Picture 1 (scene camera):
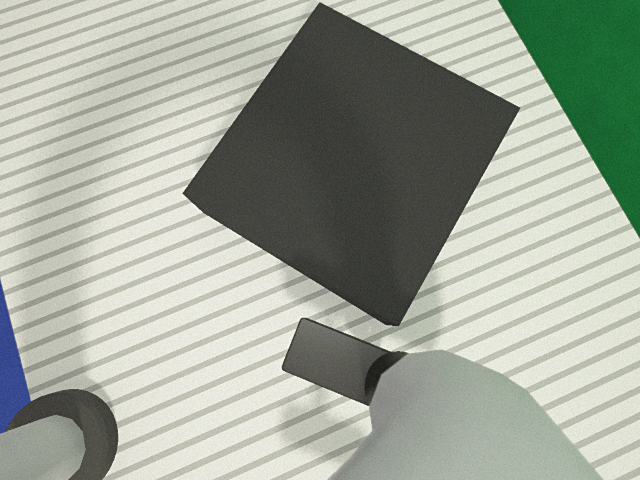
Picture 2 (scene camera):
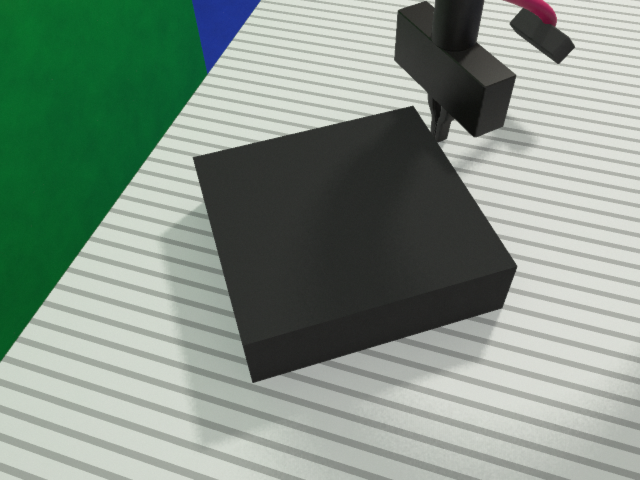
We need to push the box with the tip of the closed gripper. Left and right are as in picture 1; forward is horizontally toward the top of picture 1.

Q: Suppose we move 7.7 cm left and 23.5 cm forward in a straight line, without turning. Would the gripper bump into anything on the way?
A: Yes
